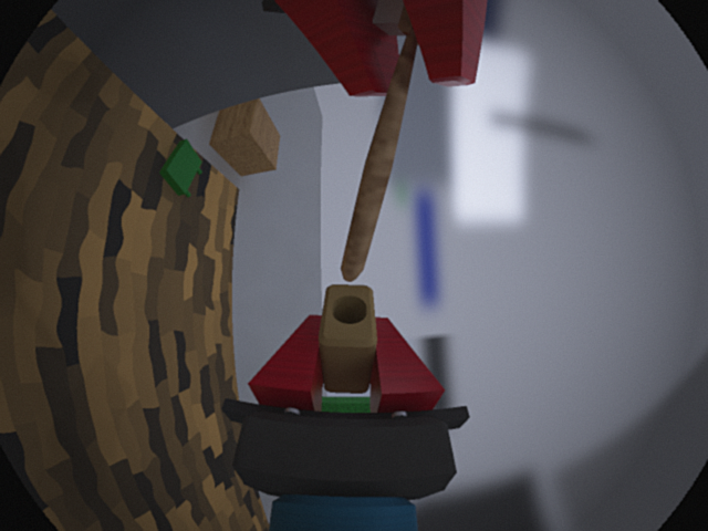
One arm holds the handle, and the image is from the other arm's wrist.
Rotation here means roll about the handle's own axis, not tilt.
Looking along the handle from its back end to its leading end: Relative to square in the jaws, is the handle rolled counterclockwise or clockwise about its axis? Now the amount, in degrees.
counterclockwise, 3°
